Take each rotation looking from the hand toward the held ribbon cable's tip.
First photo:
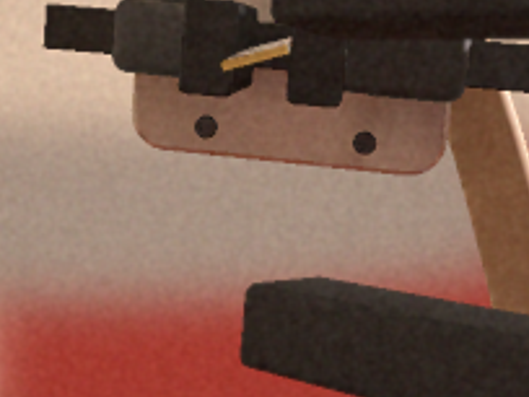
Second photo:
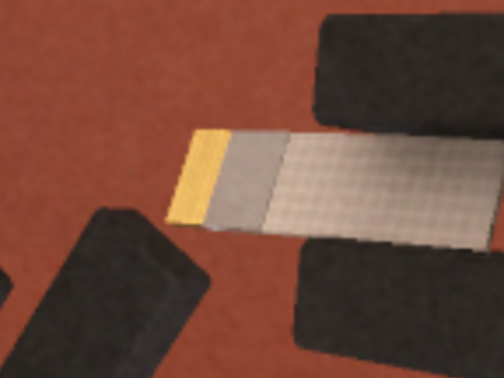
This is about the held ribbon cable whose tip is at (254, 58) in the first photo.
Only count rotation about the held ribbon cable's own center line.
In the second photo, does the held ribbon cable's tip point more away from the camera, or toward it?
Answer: Away
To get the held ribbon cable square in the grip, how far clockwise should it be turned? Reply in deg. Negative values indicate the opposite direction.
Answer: -19.9
